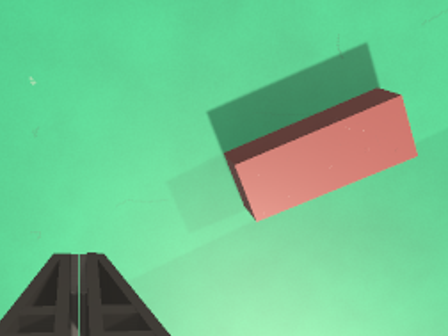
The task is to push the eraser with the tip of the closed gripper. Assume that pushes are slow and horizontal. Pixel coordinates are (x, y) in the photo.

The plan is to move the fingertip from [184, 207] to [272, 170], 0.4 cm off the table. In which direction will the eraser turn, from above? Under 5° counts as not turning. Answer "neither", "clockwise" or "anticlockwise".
neither
